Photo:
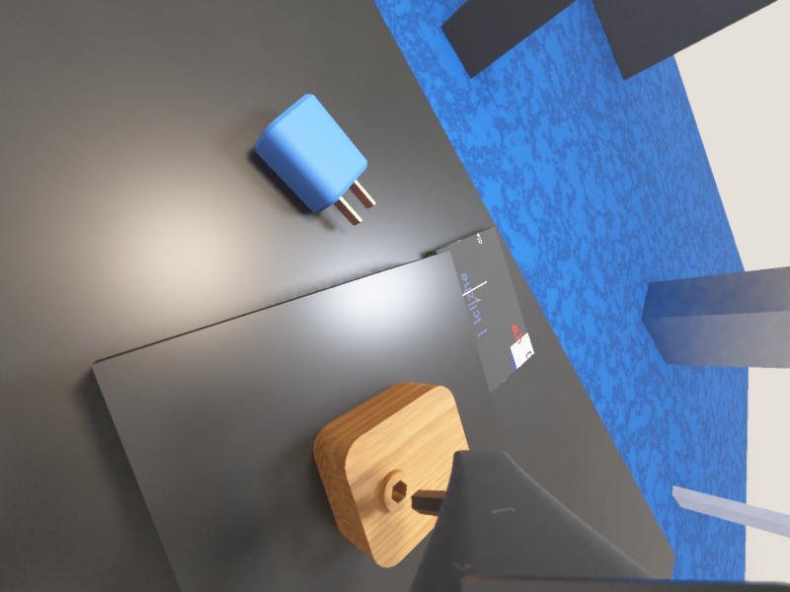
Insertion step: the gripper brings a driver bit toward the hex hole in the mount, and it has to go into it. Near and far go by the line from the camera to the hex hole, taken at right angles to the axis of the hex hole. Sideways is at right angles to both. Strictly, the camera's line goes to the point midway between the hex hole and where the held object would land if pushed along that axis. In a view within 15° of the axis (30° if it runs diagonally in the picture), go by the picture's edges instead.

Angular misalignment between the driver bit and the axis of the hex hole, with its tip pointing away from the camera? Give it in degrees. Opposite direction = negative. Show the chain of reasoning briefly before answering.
Tip at (418, 501)
10 mm back along its center line: (438, 503)
If it were straight, that would be at (443, 514)
The difference has a component of 6.4 px towards the camera
At about 2.54 px/mm, that's 6.4 / 2.54 = 2.5 mm
Its tail end leans asin(2.5 / 10) = 14° that way, so its tip points away from the camera
Answer: 14

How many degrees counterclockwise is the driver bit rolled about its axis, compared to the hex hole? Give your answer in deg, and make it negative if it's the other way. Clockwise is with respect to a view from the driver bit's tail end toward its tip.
0

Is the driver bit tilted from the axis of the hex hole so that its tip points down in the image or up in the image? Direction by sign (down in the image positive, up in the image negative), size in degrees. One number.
11
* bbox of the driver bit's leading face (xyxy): [410, 490, 426, 513]
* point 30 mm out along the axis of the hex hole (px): (475, 530)
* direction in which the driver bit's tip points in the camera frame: [-0.48, 0.39, 0.78]

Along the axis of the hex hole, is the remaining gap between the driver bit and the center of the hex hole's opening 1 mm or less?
no
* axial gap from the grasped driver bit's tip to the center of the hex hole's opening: 8.9 mm
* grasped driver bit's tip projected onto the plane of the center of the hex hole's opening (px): (399, 491)
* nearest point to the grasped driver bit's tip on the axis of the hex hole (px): (418, 501)
